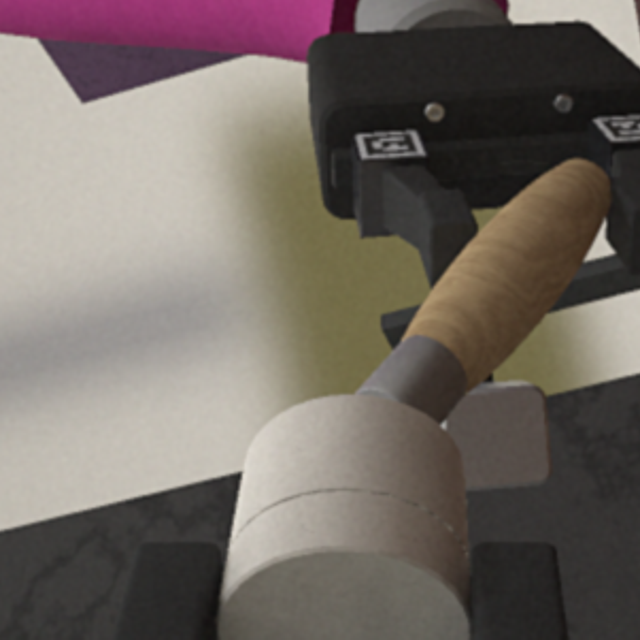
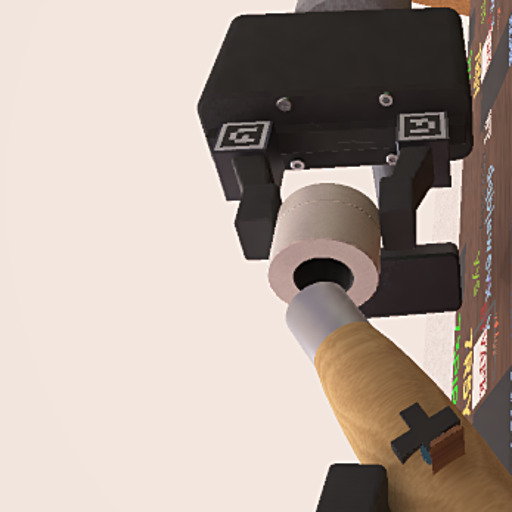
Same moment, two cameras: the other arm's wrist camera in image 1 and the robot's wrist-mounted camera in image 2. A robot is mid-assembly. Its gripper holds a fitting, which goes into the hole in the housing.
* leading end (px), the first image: (386,424)
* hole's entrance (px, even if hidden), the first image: (355,474)
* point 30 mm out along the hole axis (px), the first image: (364,328)
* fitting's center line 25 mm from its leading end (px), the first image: (457,338)
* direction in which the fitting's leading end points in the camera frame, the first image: [-0.52, 0.41, -0.75]
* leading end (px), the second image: (314,306)
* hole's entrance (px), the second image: (323,278)
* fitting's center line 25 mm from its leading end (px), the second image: (367,377)
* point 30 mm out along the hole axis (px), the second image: (312,366)
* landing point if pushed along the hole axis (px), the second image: (325,226)
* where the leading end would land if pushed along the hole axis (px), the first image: (381,567)
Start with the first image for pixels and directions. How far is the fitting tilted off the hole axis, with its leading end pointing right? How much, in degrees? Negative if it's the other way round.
-31
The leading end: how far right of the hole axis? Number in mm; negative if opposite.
+4.4
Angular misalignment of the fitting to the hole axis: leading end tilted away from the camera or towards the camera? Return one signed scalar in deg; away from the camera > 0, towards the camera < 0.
+2
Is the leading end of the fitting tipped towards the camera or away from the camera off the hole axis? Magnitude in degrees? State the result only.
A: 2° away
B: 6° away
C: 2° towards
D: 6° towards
A
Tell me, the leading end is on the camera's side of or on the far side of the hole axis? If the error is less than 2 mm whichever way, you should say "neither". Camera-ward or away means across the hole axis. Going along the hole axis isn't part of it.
far side
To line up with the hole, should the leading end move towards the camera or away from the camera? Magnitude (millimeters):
19.1 mm towards
